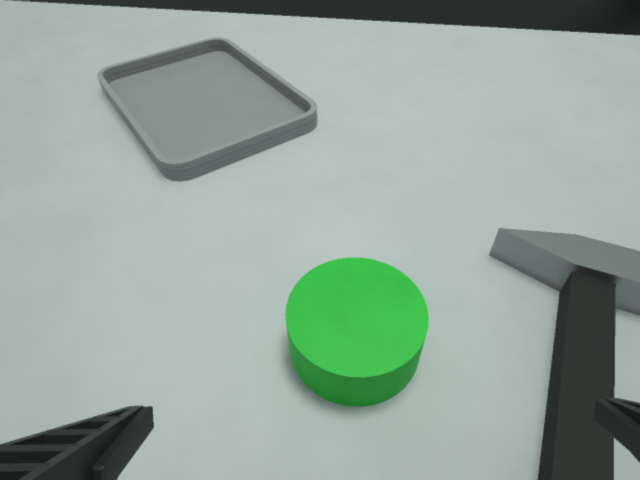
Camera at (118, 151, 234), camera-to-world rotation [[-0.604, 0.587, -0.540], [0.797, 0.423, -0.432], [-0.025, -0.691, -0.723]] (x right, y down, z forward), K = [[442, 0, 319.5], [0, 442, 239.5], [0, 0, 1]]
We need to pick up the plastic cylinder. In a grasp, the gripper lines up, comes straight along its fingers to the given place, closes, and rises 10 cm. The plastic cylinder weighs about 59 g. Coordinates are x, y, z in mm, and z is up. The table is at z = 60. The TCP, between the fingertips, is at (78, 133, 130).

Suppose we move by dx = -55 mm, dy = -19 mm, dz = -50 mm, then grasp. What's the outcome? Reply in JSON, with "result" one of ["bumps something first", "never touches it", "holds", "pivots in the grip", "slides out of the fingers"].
{"result": "holds"}

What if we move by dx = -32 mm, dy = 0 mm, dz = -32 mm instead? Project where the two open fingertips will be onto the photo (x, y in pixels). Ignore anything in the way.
(260, 378) and (578, 372)

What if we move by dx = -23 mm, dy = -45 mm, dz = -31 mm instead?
(152, 324) and (440, 319)

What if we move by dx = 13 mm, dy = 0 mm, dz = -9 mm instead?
(120, 475) and (562, 469)
